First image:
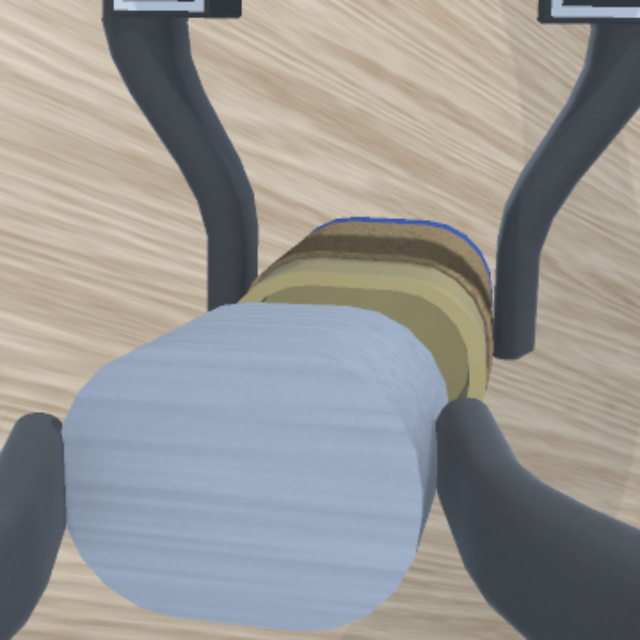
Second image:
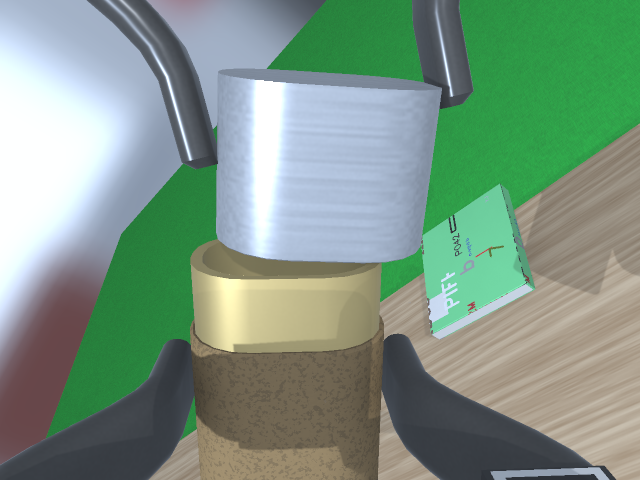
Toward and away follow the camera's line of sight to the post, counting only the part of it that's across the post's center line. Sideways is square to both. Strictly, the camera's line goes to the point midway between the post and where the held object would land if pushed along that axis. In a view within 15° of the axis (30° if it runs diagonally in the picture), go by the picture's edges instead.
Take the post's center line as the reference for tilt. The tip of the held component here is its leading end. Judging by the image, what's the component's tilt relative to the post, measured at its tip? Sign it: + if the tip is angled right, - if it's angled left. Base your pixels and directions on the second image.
-4°
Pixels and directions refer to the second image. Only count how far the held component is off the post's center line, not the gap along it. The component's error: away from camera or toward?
Away from the camera.
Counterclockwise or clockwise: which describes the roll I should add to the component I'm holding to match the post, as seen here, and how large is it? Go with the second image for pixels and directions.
Clockwise, 2°.
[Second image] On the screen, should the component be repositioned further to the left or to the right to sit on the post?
It should be repositioned further to the left.
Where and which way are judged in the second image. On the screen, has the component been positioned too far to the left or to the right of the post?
It has been positioned too far to the right.
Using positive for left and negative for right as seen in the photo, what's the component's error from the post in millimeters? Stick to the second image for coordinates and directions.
-6.8 mm
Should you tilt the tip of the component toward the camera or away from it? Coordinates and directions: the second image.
toward
